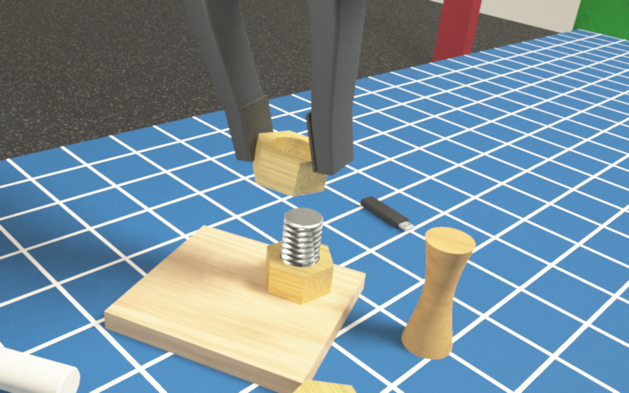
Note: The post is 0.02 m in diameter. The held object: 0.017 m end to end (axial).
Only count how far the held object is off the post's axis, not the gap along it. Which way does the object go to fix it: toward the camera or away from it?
Away from the camera, 2 mm.
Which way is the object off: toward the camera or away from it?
Toward the camera, 2 mm.
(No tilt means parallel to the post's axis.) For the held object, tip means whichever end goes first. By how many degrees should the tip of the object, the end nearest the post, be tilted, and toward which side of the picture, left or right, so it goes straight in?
6° to the right
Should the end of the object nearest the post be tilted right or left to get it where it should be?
right
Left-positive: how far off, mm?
10 mm
